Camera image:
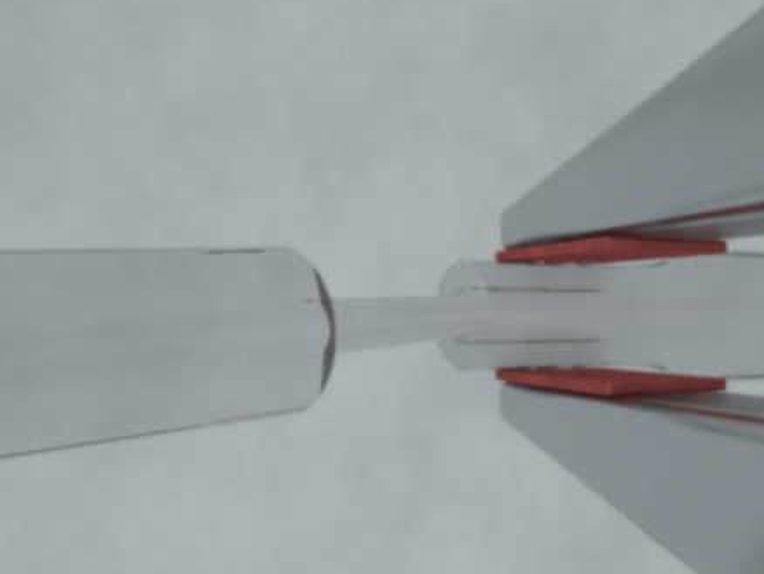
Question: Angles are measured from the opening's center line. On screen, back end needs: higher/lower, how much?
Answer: Higher, 3.4°
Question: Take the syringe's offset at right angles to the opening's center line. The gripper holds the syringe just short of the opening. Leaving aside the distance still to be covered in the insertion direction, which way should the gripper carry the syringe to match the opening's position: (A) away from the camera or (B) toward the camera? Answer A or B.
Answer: A
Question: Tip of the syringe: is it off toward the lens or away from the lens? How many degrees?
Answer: Away from the lens, 17.2°
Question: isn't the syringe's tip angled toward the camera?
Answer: no
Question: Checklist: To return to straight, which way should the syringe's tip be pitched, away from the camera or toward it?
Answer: The tip should be pitched 17.2° toward the camera.
